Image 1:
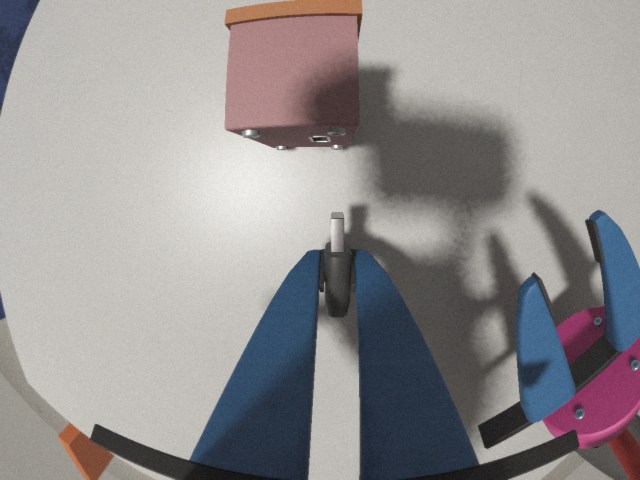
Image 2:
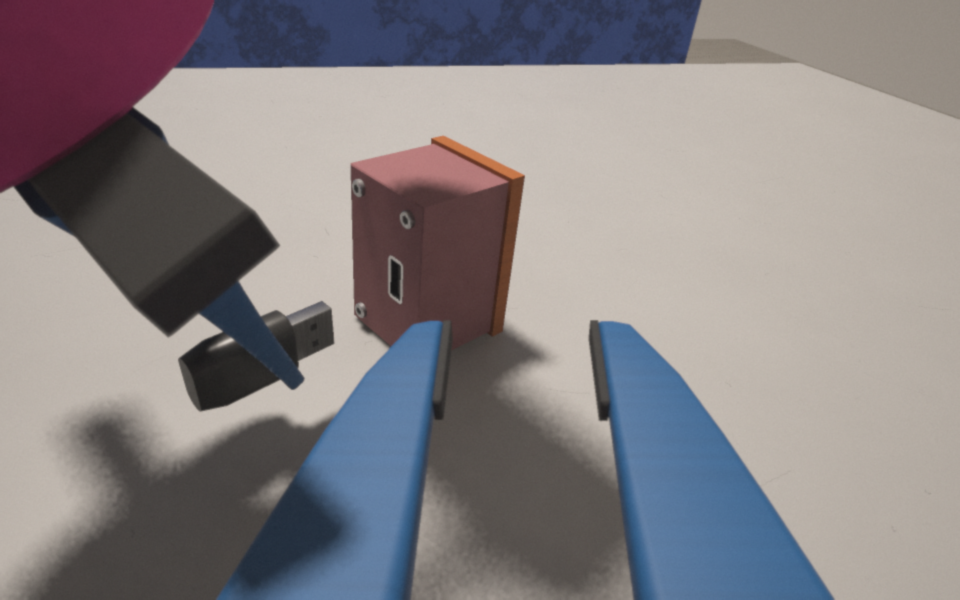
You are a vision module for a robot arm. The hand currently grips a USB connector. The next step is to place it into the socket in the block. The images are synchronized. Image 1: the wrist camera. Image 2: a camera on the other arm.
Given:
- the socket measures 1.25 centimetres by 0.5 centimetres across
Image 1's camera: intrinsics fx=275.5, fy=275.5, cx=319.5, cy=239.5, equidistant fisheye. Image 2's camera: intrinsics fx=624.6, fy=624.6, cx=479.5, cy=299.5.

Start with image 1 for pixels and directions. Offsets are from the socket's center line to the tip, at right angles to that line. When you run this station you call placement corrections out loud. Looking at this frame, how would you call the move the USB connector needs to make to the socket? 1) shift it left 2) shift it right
1

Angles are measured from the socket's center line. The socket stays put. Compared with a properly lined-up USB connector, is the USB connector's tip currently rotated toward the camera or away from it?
The tip is rotated 2° toward the camera.

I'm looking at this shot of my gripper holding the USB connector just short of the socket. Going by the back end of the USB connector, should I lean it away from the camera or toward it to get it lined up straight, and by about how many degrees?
Toward the camera, 2°
